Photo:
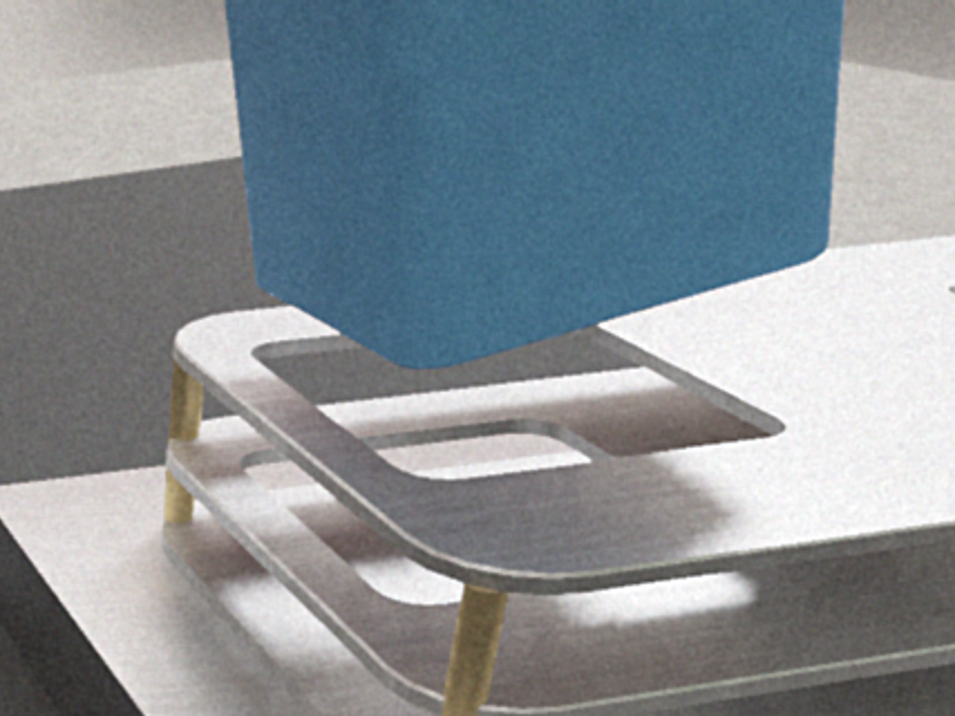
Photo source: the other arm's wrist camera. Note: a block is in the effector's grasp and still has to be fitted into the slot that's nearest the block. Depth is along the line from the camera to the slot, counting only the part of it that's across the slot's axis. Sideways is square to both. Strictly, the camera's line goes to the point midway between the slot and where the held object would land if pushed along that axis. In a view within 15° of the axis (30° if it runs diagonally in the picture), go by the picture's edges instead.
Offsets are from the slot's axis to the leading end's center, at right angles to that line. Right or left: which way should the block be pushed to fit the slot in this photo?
It should be pushed to the right.
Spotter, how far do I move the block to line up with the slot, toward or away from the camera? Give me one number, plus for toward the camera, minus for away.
-7.1 mm
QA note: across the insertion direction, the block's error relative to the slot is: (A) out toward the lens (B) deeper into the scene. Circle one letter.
A
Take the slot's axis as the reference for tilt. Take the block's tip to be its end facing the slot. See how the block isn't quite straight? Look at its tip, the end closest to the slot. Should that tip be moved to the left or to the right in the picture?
Left
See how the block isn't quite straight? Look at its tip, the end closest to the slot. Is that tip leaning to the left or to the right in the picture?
Right
